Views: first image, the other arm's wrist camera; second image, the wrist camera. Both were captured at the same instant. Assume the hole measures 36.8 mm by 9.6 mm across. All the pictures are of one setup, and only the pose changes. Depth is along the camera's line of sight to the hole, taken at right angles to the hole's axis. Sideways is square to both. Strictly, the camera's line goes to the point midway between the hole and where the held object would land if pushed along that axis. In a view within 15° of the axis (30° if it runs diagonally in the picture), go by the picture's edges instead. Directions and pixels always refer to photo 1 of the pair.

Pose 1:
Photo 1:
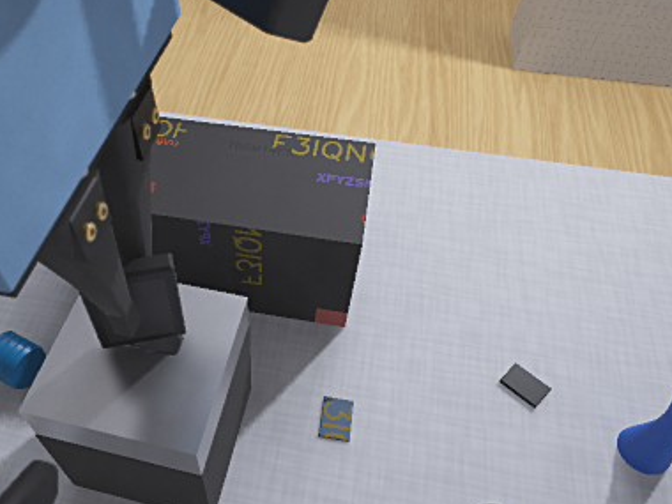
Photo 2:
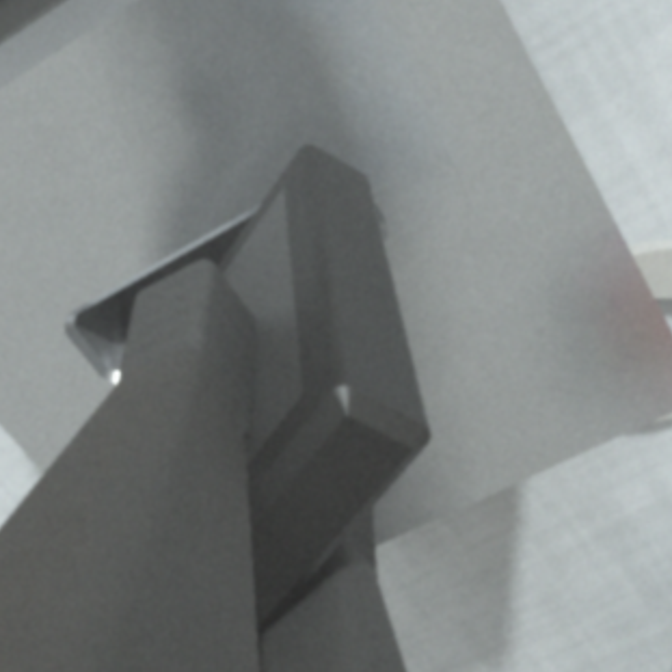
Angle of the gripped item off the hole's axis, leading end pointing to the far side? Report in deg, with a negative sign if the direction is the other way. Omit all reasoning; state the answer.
0
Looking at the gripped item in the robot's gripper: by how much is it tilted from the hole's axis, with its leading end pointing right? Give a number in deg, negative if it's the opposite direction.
0
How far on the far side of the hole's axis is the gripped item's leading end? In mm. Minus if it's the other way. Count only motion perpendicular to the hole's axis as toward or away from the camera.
-2.1
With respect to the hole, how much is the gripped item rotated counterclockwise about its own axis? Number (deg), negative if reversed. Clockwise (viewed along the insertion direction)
26
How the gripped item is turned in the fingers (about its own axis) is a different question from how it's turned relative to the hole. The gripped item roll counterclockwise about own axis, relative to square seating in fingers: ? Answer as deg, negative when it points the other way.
26
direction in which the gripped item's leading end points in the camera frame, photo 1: [0.01, 0.58, 0.81]

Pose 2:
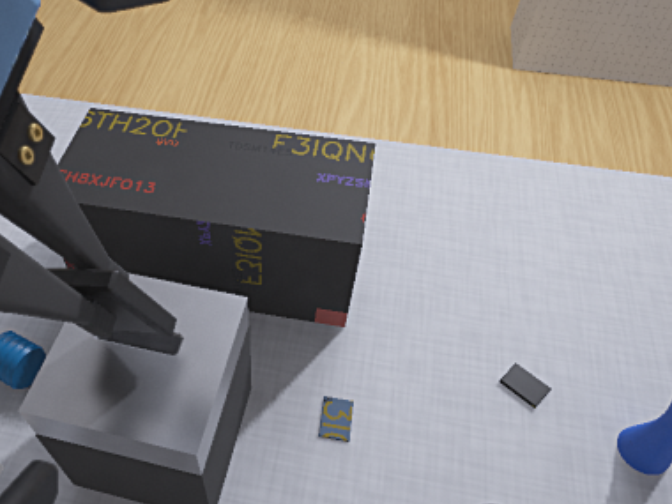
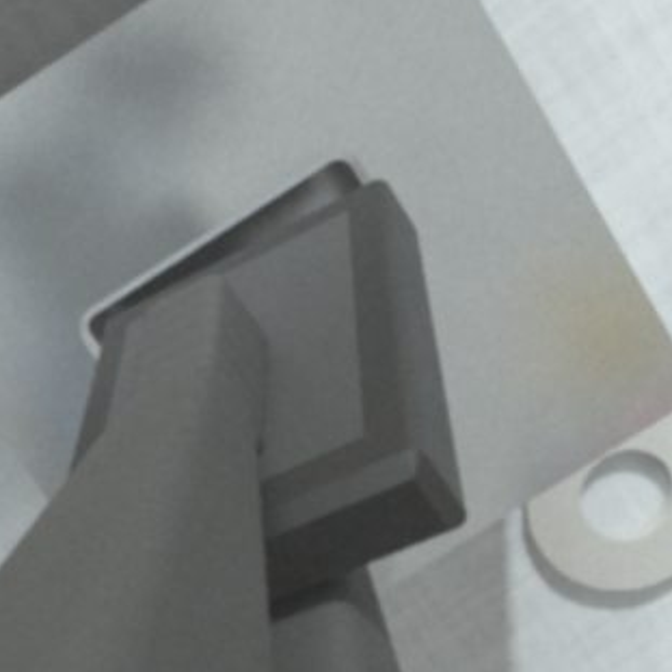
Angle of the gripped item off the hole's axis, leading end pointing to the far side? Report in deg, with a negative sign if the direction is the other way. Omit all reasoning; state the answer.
2
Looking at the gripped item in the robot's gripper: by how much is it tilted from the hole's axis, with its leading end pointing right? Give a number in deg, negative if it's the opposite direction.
22
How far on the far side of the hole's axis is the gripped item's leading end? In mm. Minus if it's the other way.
-1.2
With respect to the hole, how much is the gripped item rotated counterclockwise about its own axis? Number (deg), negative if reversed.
0
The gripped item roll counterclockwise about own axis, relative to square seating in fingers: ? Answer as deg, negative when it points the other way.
0
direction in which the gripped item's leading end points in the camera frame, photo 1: [0.36, 0.40, 0.84]

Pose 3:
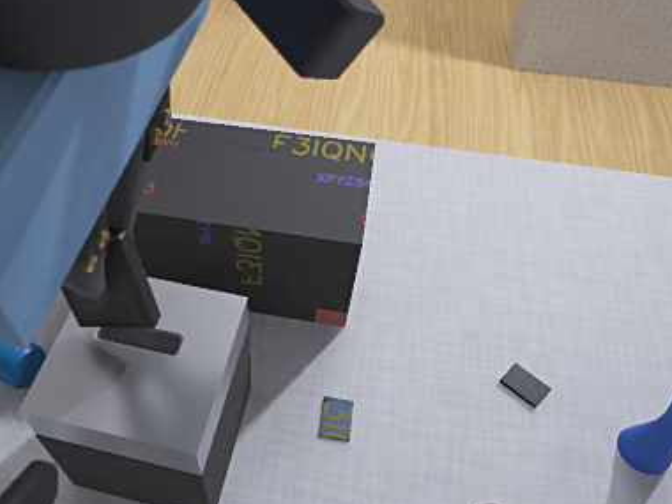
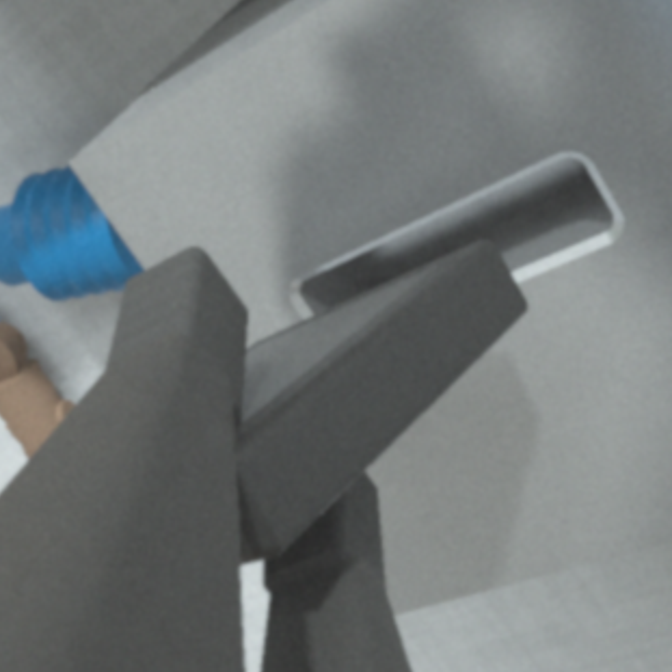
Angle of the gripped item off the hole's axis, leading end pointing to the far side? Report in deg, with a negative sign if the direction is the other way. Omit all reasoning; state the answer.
-17
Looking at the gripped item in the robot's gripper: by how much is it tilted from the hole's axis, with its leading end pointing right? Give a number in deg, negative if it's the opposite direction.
4
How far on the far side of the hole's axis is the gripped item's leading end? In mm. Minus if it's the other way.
3.3
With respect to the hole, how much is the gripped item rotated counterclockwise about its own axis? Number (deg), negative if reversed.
3
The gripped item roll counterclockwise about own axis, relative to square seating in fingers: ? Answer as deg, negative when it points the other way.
12
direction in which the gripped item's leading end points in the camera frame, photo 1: [0.18, 0.75, 0.63]

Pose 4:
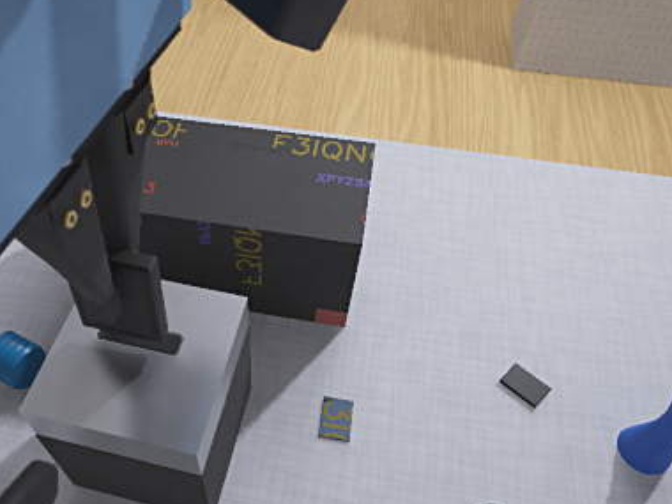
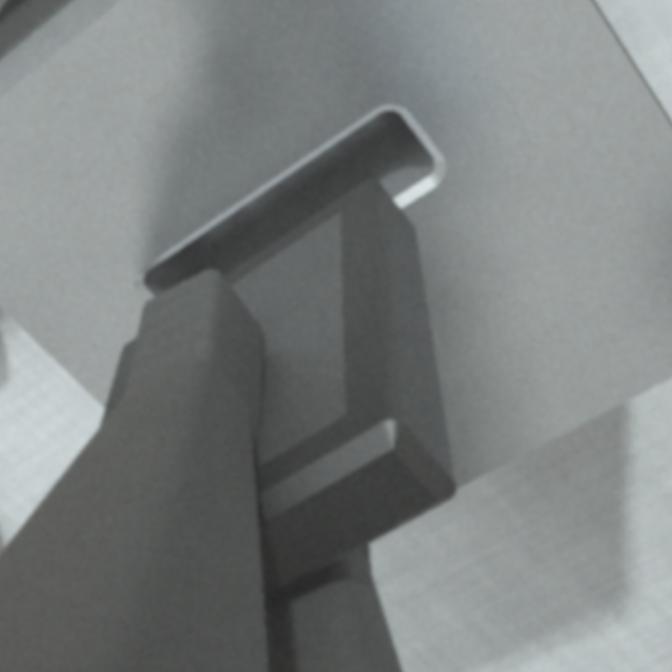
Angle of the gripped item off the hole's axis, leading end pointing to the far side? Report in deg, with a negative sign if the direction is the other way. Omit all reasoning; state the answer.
-2
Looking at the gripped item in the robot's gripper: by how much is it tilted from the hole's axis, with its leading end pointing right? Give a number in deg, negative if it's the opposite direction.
-3
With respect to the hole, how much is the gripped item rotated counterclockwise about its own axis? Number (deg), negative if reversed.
1
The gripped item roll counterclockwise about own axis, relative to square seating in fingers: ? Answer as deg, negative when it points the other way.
7
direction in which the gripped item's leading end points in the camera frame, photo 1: [-0.02, 0.62, 0.79]
